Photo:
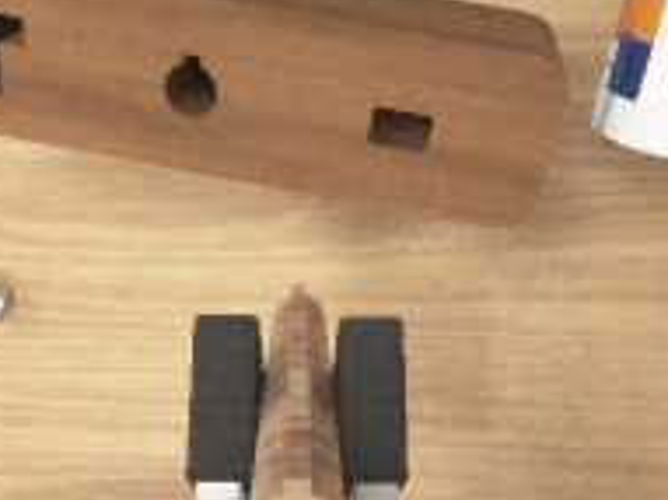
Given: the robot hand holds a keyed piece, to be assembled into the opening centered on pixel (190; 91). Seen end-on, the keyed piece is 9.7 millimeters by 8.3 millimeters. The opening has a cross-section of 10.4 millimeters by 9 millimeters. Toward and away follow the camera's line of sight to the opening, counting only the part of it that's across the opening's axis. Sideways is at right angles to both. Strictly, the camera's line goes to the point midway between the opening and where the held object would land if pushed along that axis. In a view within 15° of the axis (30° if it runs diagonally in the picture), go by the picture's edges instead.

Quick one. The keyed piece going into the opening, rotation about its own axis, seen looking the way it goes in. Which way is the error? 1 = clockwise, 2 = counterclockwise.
2
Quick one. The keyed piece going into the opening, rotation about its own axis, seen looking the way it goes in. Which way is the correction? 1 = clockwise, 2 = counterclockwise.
1
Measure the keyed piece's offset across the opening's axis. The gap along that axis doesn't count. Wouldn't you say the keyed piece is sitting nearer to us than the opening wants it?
No
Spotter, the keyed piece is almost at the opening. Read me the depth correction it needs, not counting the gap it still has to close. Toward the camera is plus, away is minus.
+9.3 mm
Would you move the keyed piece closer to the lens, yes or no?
Yes
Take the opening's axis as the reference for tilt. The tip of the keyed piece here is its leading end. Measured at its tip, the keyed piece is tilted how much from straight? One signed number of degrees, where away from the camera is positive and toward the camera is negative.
+18°
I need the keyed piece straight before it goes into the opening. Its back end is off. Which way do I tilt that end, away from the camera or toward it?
Away from the camera.
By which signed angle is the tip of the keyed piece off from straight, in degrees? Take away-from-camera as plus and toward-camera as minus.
+18°
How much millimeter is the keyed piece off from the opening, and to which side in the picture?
32.7 mm to the right
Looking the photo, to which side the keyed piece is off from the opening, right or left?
Right
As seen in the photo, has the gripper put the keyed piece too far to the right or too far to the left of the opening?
It has put it too far to the right.
